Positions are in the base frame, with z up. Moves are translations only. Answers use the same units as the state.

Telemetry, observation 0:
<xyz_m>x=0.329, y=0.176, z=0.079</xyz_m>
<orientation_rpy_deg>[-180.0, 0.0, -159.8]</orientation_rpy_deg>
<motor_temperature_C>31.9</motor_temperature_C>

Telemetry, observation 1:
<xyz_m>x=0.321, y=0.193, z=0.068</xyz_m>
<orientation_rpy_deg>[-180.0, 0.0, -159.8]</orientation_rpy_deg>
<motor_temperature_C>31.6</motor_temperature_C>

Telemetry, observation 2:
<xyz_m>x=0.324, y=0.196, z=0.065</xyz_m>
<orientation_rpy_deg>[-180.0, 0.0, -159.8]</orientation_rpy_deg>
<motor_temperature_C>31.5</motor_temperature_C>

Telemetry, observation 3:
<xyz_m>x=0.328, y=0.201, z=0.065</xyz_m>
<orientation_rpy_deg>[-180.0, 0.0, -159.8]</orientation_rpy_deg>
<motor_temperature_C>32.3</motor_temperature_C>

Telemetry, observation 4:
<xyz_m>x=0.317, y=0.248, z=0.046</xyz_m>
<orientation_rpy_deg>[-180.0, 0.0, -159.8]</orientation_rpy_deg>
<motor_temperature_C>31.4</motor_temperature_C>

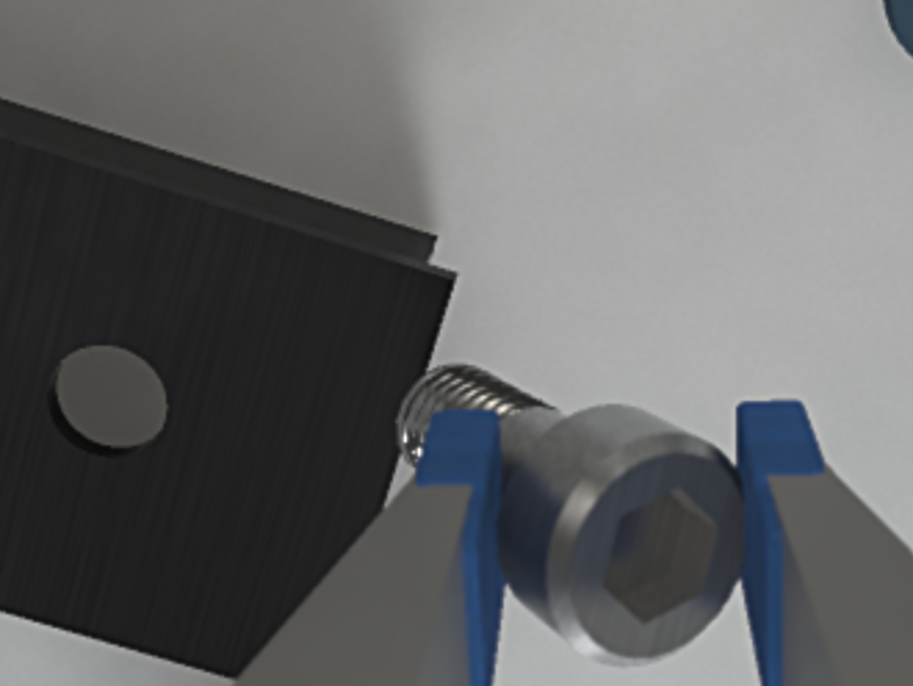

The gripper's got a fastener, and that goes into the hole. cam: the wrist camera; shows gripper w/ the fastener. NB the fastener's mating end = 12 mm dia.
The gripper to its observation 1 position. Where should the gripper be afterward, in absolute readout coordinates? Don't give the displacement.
x=0.321, y=0.193, z=0.068

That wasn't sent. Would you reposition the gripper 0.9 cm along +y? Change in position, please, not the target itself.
x=0.000, y=0.009, z=0.000
